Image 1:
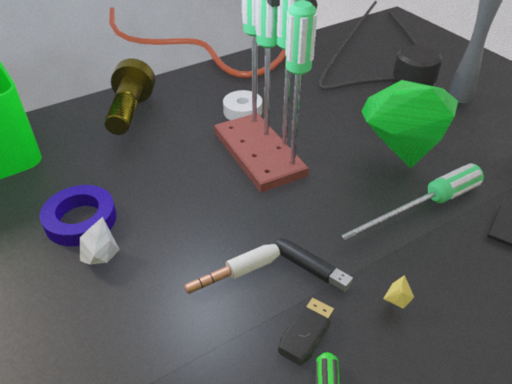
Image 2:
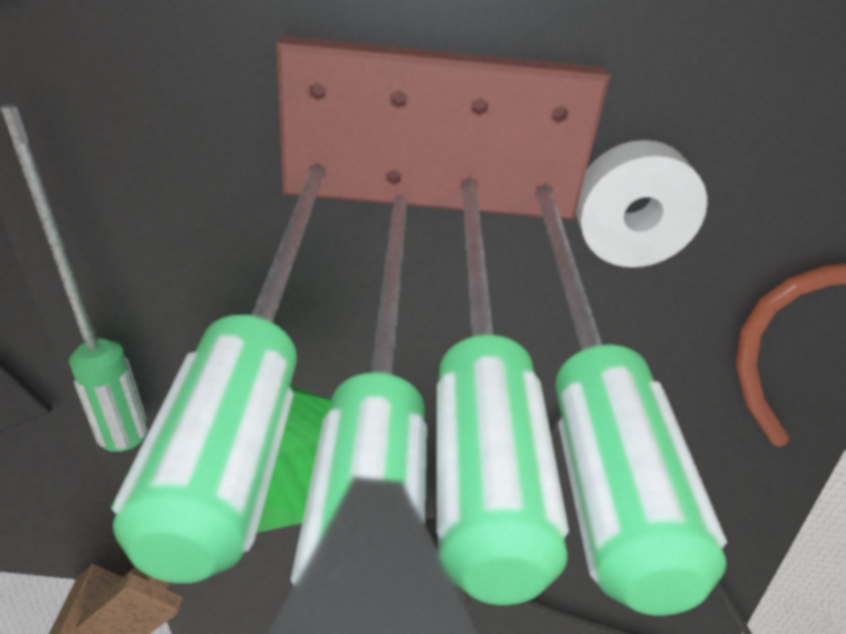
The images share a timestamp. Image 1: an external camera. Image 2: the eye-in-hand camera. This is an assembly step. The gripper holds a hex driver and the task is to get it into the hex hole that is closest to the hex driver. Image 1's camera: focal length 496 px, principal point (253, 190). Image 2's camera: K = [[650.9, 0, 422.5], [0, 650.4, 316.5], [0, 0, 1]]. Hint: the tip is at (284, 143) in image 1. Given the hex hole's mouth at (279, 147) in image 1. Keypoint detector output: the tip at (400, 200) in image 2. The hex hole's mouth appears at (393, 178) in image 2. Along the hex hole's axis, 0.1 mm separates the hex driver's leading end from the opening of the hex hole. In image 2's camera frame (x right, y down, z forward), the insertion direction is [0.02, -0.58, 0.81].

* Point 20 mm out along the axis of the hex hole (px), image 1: (279, 126)
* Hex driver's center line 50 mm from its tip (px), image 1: (287, 89)
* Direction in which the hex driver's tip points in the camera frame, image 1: [0.00, 0.74, 0.67]
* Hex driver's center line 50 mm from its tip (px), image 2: (389, 297)
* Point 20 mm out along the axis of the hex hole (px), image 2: (389, 210)
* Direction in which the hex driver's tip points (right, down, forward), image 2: [0.02, -0.58, 0.81]
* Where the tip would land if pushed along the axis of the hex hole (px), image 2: (400, 200)
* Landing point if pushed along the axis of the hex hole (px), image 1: (284, 143)

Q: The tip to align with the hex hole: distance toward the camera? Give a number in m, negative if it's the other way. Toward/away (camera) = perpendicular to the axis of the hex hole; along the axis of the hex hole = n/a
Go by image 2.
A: +0.0063

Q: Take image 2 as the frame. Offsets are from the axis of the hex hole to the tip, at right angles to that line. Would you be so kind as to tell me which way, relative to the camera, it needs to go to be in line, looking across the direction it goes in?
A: Toward the camera

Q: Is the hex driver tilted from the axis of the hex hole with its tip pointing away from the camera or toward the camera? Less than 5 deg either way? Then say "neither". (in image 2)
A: neither

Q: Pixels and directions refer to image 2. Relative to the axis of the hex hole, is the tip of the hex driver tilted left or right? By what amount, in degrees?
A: 0 deg

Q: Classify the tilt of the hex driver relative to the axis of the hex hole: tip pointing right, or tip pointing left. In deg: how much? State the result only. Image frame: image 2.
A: 0 deg

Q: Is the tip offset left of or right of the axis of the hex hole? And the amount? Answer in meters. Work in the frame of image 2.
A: Right, 0.0027 m

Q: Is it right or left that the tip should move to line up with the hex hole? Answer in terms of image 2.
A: Left
